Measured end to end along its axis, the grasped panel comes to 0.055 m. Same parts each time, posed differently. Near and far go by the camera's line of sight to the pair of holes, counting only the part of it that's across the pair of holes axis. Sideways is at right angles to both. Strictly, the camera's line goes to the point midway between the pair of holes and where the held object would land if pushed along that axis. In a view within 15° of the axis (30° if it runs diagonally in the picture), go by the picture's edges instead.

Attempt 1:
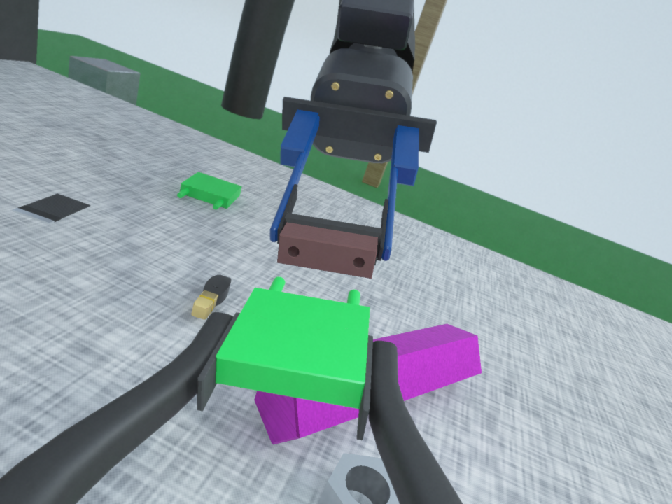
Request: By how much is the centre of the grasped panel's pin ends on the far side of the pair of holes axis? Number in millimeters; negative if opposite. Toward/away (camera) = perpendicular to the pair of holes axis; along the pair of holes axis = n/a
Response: 0
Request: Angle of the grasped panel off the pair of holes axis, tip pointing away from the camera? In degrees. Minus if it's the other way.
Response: 0
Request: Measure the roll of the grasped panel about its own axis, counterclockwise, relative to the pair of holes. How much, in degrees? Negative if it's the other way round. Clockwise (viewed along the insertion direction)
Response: 0
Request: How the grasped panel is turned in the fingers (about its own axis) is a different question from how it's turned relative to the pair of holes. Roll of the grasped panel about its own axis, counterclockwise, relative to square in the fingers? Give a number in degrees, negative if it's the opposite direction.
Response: 0

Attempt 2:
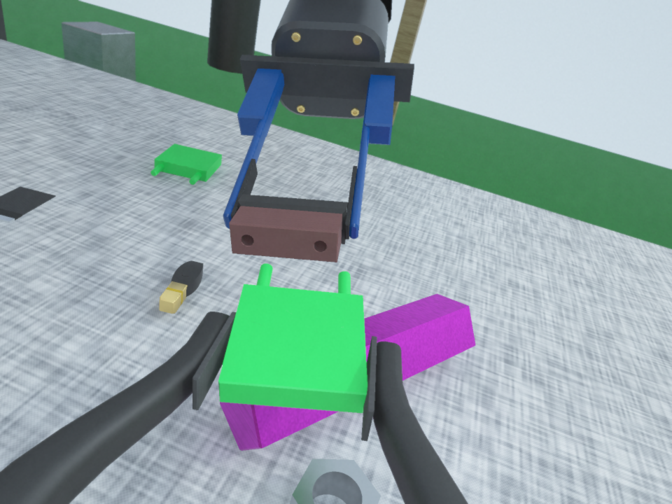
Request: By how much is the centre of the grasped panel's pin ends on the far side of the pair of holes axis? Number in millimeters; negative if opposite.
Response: 1
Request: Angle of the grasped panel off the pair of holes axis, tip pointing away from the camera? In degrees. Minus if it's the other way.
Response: -4
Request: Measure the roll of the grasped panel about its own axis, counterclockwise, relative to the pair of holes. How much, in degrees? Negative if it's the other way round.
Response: -5
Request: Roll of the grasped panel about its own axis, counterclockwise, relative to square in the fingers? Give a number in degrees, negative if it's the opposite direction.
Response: 0

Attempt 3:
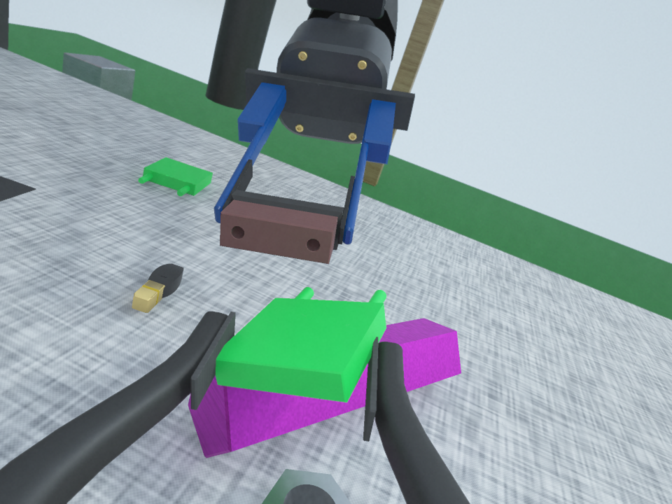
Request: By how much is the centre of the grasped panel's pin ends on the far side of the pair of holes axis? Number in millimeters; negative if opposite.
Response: 9
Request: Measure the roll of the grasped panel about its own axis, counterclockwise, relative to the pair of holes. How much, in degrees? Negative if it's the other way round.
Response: 16
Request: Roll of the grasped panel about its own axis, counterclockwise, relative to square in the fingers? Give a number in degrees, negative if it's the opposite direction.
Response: 16

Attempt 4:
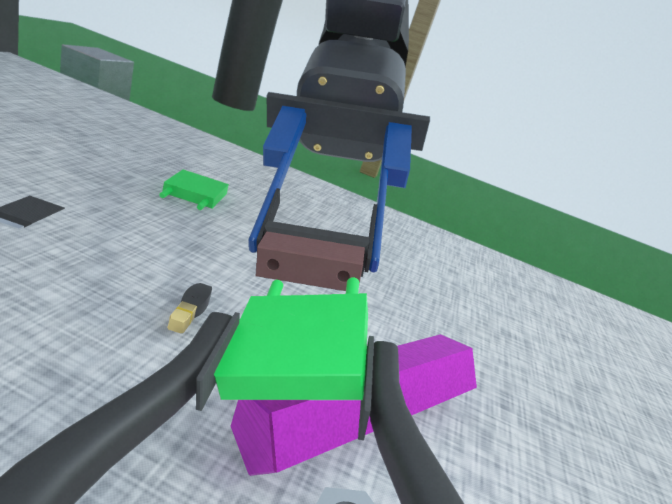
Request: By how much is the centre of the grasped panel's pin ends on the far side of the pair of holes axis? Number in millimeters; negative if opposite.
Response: -2
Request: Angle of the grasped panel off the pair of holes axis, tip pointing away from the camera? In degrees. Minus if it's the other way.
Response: -2
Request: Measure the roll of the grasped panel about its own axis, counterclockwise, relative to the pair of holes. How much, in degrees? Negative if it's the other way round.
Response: 12
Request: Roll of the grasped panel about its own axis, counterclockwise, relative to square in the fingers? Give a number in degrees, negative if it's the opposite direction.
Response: 12

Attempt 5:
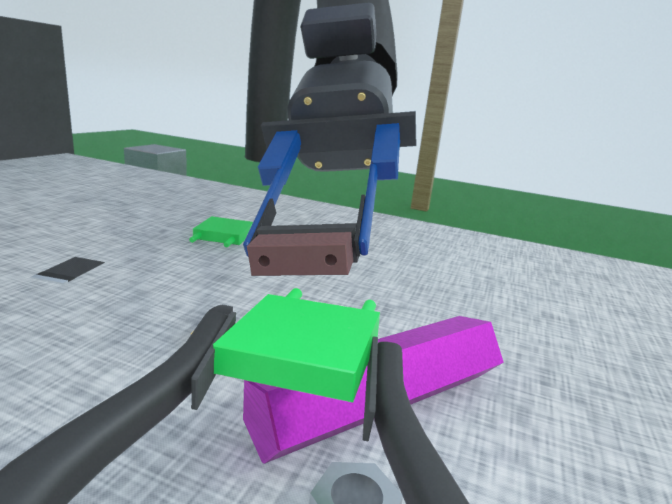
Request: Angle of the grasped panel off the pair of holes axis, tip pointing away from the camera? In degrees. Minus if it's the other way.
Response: 2
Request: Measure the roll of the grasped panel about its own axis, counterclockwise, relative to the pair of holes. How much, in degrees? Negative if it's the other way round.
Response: -8
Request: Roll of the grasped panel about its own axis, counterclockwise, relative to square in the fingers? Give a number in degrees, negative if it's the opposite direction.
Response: 5

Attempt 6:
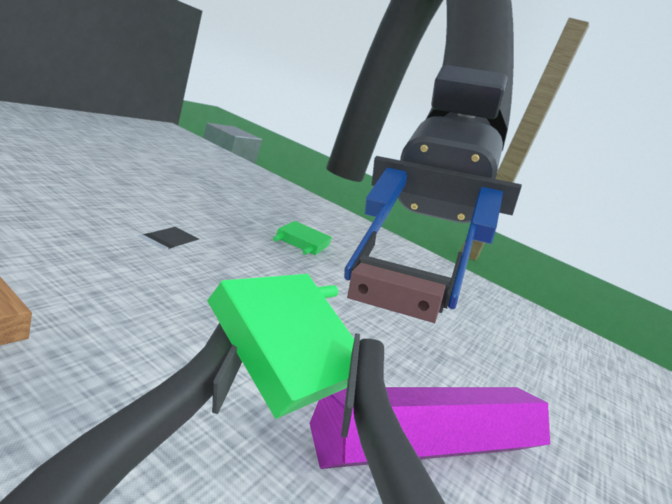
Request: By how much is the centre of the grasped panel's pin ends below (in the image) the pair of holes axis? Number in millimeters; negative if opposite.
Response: -6
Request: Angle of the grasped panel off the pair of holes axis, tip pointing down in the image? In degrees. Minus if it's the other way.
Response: 12
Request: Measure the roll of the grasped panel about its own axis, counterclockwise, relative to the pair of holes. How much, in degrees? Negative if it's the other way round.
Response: -31
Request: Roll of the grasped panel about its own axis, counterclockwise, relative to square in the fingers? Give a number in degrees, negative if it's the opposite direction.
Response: -36

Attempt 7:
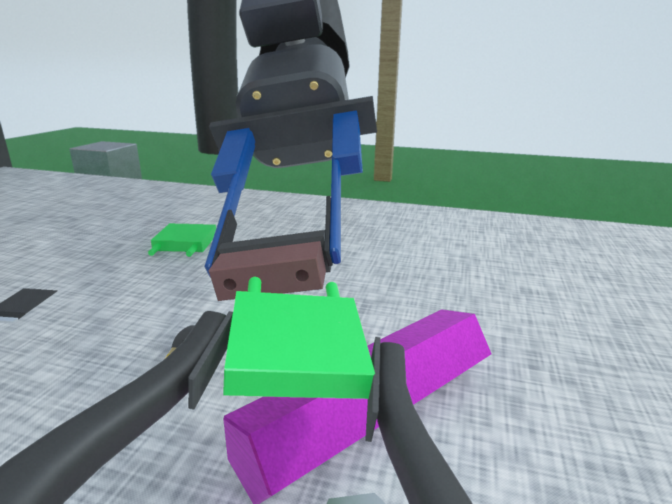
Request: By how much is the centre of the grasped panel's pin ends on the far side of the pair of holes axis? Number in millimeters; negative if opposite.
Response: -4
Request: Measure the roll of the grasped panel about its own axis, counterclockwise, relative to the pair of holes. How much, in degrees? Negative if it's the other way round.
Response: -17
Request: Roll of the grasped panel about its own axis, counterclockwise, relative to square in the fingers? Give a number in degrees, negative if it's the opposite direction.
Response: 0

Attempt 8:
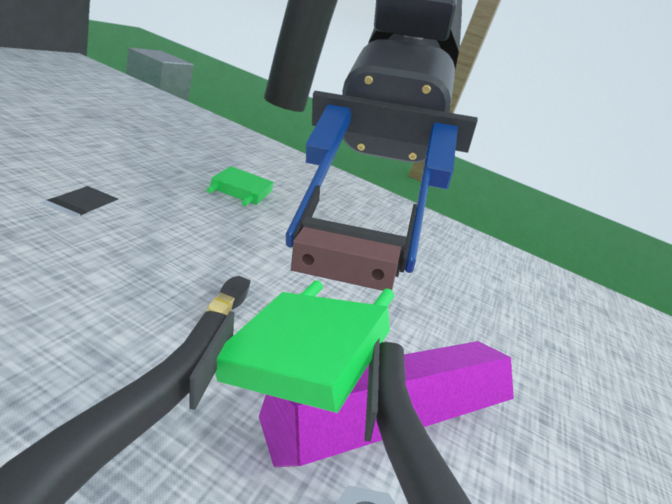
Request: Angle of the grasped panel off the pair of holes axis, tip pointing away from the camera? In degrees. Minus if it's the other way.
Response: -7
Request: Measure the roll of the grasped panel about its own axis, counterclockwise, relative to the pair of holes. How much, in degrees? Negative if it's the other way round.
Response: 15
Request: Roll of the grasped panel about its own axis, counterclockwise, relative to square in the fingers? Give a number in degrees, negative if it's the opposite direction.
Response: 16
